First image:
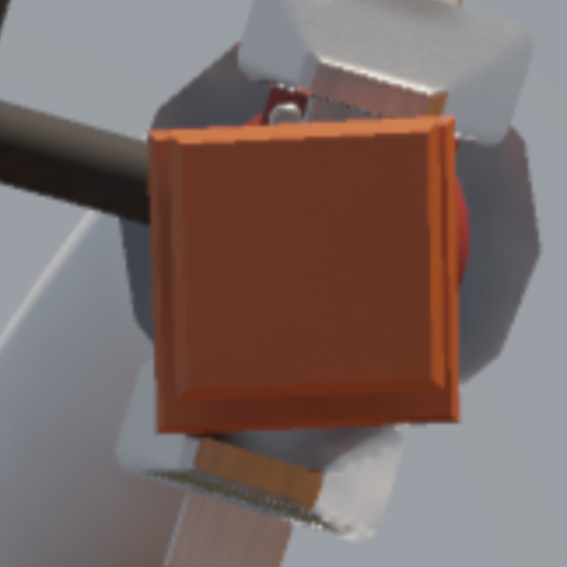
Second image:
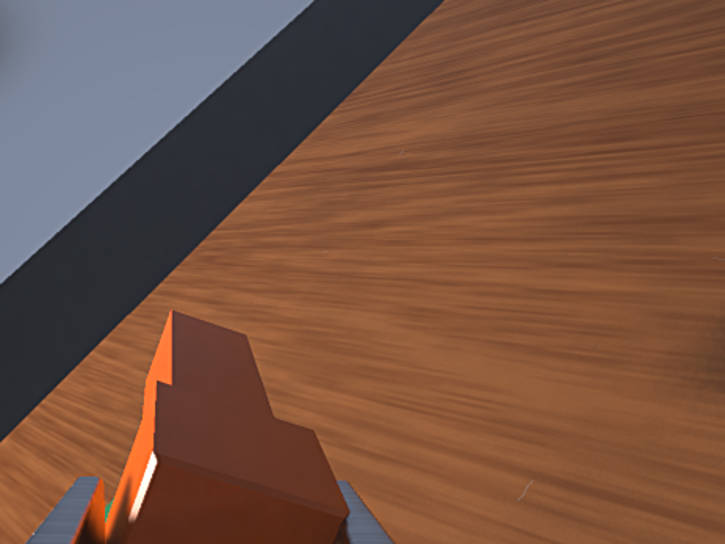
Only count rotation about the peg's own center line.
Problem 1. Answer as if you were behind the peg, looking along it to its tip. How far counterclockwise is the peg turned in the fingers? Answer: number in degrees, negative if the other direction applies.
-19
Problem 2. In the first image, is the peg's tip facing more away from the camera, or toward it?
Toward
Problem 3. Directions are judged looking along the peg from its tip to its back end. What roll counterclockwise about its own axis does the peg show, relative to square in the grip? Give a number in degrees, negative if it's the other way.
19
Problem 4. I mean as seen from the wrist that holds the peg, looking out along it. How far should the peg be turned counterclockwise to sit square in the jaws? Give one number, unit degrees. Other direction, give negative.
19
